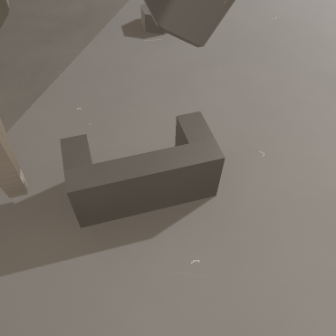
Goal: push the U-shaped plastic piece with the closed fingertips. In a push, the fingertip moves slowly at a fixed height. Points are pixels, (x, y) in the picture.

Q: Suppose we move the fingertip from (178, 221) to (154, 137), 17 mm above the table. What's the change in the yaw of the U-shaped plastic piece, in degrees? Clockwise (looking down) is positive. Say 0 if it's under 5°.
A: -43
